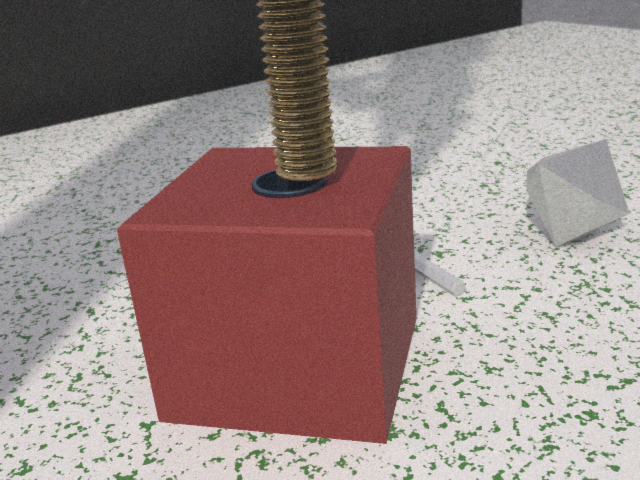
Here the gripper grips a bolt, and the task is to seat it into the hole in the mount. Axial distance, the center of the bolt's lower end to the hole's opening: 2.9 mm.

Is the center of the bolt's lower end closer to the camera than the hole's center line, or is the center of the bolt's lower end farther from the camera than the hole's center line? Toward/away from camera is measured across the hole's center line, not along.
Closer
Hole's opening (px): (289, 179)
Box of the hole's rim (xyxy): [256, 168, 321, 191]
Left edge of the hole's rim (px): (256, 182)
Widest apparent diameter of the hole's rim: 66 px
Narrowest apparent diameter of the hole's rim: 22 px
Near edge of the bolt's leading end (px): (308, 180)
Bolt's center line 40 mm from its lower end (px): (294, 44)
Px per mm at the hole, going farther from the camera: 1.0
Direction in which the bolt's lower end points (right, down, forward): [0.08, 0.91, 0.41]
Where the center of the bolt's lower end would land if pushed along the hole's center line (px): (307, 179)
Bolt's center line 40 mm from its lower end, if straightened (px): (294, 44)
